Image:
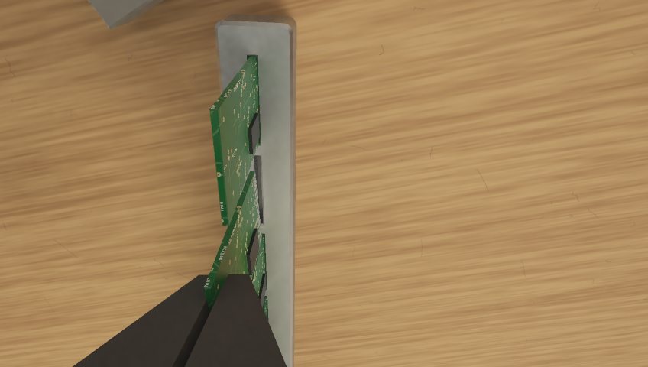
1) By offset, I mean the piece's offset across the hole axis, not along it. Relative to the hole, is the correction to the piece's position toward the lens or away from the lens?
Toward the lens

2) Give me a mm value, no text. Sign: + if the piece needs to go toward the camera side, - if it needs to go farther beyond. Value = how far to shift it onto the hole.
1

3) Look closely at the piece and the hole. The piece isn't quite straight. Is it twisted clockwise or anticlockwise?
anticlockwise
